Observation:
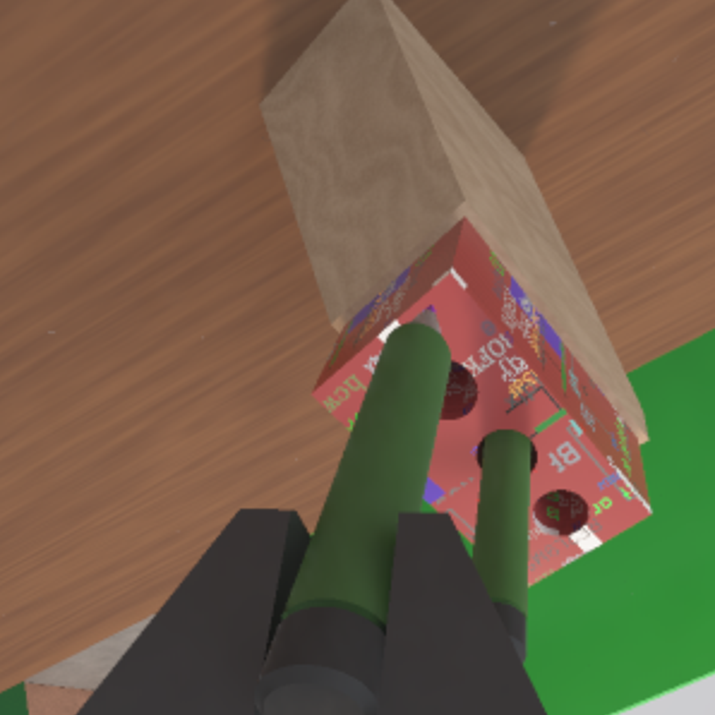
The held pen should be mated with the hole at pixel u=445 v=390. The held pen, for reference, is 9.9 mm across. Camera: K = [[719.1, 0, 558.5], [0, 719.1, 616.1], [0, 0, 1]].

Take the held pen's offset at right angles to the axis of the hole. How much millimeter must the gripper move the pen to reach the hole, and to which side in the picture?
5.6 mm to the right

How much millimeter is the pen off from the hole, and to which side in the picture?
5.6 mm to the left

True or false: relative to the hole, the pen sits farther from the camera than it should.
False

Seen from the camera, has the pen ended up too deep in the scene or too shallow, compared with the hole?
Too shallow
